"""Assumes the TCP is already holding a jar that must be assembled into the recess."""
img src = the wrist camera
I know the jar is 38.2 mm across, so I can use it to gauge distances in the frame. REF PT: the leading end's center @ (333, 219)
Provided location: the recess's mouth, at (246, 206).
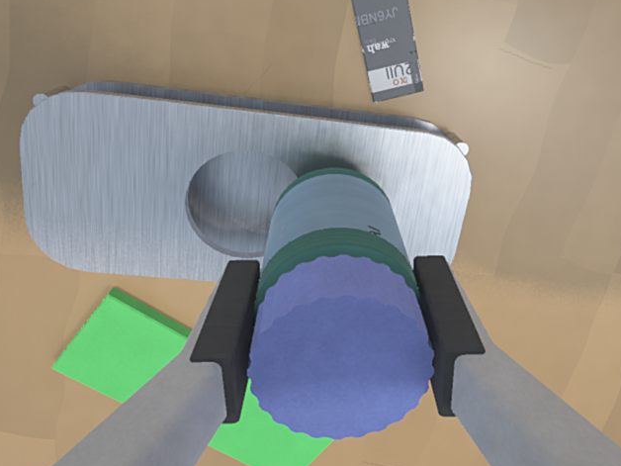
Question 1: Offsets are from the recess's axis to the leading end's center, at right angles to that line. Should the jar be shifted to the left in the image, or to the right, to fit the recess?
It should be shifted to the left.

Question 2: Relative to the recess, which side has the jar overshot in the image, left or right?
Right

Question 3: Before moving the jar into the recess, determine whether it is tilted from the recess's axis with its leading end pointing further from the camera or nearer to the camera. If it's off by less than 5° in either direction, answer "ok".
ok

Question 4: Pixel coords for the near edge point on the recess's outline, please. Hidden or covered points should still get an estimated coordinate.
(251, 150)

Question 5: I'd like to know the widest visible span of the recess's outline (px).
121 px

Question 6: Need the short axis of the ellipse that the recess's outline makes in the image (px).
107 px

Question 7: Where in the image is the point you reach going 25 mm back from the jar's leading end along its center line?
(336, 270)

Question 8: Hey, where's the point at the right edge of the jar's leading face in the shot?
(385, 225)

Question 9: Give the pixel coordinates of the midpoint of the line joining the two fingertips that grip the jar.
(337, 284)

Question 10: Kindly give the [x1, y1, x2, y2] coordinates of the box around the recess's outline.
[185, 150, 306, 258]

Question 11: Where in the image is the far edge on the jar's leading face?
(325, 264)

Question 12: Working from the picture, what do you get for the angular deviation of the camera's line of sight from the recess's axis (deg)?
29°

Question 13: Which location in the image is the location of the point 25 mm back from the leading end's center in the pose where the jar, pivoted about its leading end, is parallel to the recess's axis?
(336, 268)

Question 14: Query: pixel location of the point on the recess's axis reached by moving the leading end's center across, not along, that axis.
(242, 217)

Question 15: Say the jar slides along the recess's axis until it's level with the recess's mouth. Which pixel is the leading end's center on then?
(332, 208)
